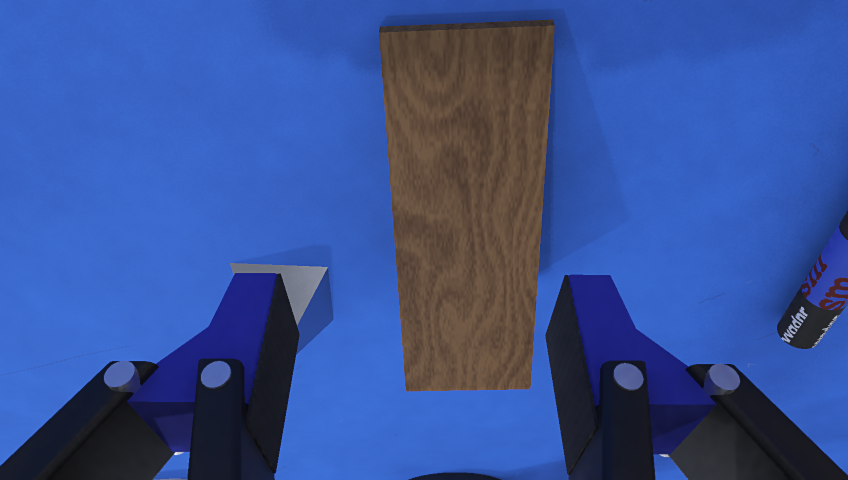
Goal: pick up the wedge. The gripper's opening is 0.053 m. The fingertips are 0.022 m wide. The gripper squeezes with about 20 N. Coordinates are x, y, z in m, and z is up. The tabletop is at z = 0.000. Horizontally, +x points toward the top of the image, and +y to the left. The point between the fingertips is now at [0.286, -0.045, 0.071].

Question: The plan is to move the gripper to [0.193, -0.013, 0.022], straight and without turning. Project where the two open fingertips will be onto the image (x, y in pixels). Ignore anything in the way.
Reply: [271, 335] and [409, 336]

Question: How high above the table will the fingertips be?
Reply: 0.022 m

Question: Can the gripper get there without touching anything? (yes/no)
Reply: no

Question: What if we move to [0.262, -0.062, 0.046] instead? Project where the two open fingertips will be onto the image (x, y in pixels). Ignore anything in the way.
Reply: [386, 277] and [587, 278]

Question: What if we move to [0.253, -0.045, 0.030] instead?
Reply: [333, 252] and [513, 253]
